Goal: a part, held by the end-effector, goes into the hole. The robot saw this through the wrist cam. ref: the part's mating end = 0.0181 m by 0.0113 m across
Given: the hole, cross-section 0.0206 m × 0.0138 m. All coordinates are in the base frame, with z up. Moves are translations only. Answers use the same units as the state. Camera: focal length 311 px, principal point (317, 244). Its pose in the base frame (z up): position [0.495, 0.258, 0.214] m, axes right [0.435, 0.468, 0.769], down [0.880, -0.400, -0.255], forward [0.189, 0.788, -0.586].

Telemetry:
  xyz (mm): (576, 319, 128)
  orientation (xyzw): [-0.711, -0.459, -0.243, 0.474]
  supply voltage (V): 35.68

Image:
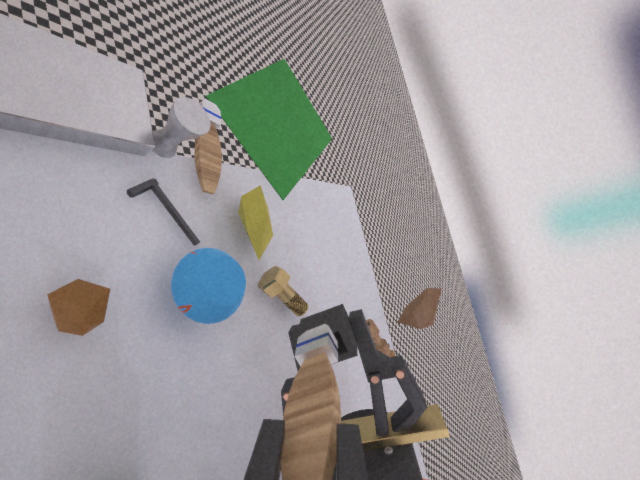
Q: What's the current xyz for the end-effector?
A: (576, 319, 128)

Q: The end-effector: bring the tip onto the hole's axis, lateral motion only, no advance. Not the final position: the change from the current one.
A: (11, 0, 0)
